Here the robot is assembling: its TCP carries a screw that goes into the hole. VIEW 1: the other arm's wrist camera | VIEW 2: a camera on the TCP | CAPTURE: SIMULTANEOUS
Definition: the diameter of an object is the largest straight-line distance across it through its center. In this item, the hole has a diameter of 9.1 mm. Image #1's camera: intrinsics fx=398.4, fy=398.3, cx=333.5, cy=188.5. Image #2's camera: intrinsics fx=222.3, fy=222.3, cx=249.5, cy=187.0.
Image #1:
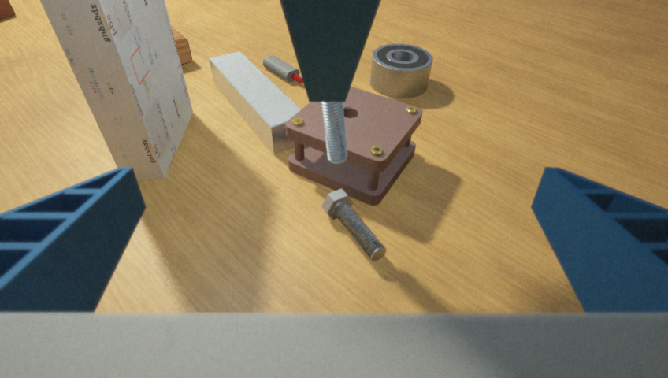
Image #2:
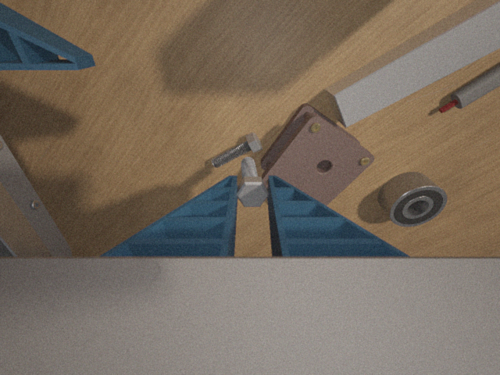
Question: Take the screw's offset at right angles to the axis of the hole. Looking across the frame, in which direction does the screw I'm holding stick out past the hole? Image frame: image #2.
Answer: To the left.
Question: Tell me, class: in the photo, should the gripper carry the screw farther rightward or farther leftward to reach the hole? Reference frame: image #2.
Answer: It should carry it farther rightward.
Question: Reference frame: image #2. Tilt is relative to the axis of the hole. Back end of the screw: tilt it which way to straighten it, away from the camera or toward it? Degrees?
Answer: Away from the camera, 4°
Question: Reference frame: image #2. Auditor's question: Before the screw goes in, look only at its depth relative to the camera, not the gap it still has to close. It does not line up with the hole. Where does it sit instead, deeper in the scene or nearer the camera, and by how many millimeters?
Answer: Nearer the camera, 22.9 mm
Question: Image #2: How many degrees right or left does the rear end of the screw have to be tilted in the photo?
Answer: 6° left.
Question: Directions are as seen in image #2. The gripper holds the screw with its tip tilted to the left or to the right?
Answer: The tip is tilted to the left.
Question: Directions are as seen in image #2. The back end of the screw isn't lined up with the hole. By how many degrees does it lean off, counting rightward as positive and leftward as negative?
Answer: +6°
